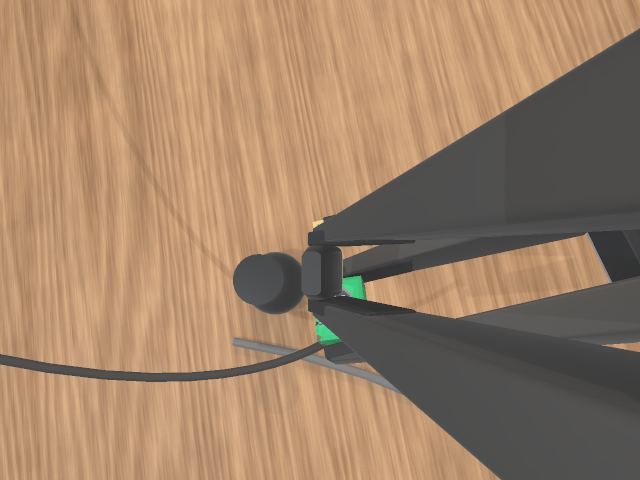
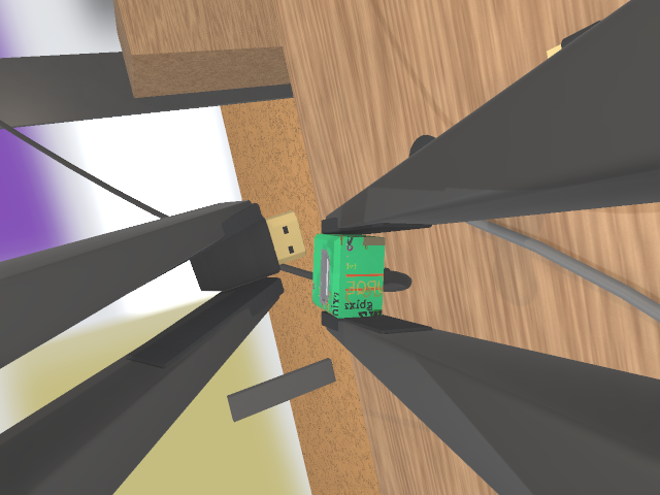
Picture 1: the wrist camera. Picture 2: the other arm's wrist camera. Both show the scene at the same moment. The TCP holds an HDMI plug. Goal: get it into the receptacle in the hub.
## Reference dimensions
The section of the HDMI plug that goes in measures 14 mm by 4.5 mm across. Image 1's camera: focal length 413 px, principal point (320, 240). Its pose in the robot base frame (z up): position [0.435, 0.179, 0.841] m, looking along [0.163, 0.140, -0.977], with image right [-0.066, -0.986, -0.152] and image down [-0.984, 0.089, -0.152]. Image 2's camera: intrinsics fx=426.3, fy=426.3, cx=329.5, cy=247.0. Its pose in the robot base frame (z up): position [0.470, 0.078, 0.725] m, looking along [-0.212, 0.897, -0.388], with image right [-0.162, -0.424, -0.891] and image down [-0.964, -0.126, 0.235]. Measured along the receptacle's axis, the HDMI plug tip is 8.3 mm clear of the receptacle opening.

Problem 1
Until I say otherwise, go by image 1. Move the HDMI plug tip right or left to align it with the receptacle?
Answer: right
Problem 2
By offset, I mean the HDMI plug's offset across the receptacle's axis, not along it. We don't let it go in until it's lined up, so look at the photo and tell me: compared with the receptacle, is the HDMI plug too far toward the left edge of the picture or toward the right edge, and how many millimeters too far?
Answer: Toward the left edge, 0.9 mm
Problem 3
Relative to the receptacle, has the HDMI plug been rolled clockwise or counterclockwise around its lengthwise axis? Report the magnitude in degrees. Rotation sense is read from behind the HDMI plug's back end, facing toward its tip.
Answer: clockwise, 10°
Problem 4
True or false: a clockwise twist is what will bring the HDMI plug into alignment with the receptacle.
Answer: False
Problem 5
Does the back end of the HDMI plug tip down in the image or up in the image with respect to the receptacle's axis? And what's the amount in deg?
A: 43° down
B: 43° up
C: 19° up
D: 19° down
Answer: D
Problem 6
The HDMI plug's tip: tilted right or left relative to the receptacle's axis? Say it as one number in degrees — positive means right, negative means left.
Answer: 5
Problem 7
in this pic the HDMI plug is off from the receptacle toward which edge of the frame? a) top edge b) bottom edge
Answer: a
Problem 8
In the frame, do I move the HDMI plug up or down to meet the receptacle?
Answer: down
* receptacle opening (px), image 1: (344, 308)
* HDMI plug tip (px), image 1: (337, 270)
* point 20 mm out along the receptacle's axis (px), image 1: (334, 295)
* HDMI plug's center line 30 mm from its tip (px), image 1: (313, 273)
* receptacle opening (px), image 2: (324, 277)
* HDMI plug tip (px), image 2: (300, 233)
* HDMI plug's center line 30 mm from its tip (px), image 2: (199, 265)
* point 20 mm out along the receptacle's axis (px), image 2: (260, 278)
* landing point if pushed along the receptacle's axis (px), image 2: (326, 234)
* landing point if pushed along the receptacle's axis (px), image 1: (341, 276)
